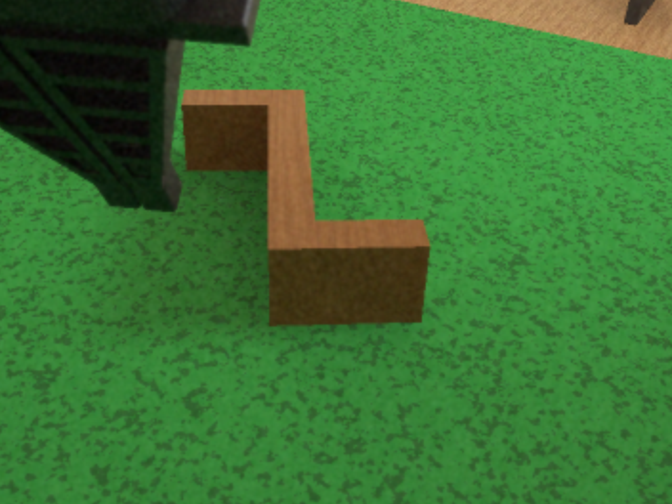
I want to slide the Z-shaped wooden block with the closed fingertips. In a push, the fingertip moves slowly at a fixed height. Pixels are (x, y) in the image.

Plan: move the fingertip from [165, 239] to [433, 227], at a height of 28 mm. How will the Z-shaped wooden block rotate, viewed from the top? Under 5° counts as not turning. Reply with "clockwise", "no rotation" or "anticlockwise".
anticlockwise
